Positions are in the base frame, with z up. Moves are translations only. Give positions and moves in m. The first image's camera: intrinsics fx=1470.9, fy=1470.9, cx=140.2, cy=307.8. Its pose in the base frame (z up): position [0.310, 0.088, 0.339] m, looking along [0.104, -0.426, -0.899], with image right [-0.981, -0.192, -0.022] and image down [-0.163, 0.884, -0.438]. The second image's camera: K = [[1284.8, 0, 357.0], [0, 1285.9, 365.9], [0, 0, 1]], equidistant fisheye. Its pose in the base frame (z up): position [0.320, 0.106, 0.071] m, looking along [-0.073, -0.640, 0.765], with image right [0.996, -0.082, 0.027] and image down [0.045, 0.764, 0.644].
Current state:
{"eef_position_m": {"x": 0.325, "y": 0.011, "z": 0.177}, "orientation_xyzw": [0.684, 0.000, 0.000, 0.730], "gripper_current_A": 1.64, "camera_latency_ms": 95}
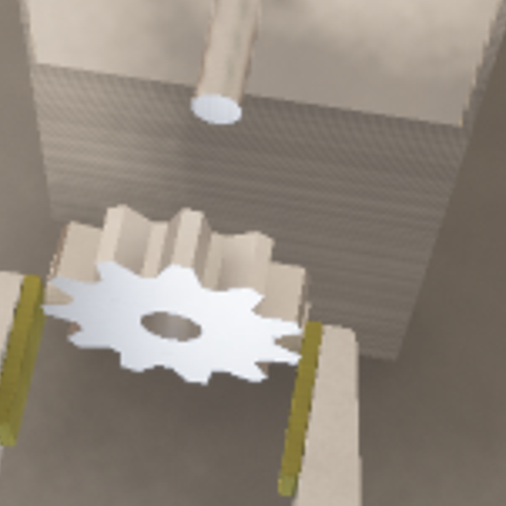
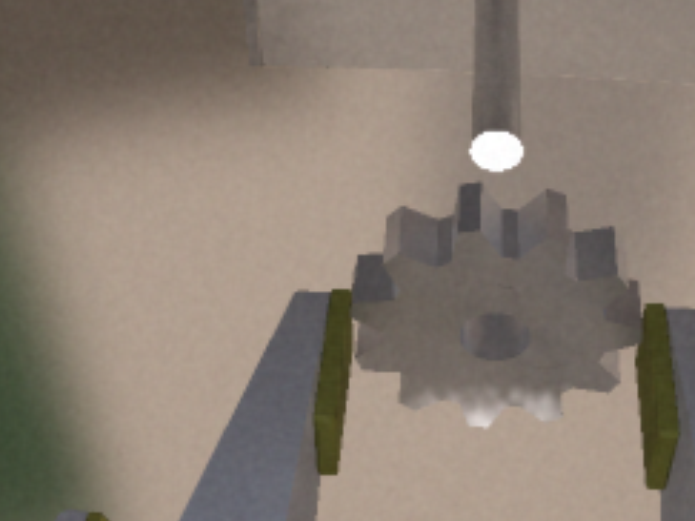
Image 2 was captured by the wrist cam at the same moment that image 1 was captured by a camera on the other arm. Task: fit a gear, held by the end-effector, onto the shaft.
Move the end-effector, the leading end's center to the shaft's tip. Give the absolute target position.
{"x": 0.325, "y": -0.013, "z": 0.177}
